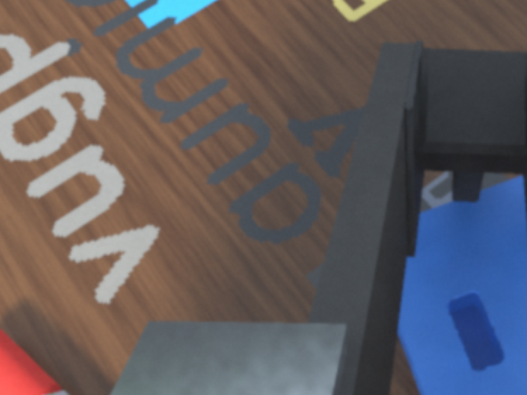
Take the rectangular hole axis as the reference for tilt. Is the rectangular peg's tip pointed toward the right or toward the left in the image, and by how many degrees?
Toward the left, 2.8°
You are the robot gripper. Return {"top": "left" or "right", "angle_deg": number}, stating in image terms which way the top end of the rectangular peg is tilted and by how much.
{"top": "right", "angle_deg": 2.8}
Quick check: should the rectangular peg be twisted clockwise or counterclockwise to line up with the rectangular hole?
counterclockwise
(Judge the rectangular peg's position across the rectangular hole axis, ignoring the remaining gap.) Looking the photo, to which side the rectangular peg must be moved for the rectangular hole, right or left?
Right
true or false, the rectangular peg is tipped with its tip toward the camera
false
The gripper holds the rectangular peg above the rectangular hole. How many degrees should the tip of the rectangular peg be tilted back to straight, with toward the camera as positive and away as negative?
+8.4°
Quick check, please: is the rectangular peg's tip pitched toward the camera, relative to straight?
No
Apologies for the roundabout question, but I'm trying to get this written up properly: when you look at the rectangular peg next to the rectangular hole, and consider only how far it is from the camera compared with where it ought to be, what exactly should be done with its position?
Move it closer to the camera
